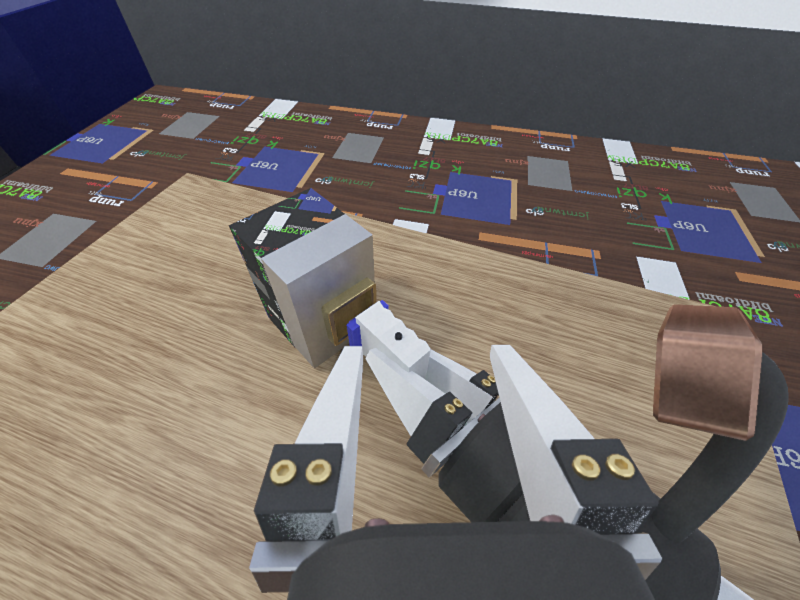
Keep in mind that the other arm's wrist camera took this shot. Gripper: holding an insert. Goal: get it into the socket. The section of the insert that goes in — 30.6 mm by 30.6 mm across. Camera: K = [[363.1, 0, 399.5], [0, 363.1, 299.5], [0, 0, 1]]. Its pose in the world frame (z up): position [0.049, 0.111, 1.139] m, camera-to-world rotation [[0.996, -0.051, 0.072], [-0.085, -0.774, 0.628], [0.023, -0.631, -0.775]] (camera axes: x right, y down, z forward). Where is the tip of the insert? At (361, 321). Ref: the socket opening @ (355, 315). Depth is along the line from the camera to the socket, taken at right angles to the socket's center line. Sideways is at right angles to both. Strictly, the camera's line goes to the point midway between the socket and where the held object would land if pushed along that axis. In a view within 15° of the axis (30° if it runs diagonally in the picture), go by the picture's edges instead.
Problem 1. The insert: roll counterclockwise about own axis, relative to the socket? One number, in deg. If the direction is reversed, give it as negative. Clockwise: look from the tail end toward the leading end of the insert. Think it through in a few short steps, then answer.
Across its leading end, its midline runs from (351, 328) to (371, 314)
Matched to the socket, that would run from (351, 328) to (371, 314)
So it's rolled about 0°
Answer: 0
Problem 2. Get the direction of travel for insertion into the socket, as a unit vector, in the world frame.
[-0.62, 0.78, 0.00]
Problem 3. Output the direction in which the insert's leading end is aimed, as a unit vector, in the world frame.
[-0.62, 0.78, 0.00]
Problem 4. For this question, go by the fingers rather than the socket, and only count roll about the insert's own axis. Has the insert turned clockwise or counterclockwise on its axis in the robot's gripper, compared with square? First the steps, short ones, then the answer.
Across its leading end, its midline runs from (351, 328) to (371, 314)
Square in the fingers, that would run from (352, 323) to (370, 319)
So it's rolled about 31° counterclockwise
Answer: Counterclockwise
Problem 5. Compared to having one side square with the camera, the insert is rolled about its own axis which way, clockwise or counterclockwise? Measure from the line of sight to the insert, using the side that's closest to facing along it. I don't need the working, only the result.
Clockwise
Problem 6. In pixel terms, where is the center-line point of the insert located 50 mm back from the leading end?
(411, 368)
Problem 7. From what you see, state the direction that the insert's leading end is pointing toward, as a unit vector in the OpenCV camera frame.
[-0.68, -0.58, 0.45]
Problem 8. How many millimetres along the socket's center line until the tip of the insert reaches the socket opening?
7.2 mm
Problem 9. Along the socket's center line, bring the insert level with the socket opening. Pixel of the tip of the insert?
(355, 315)
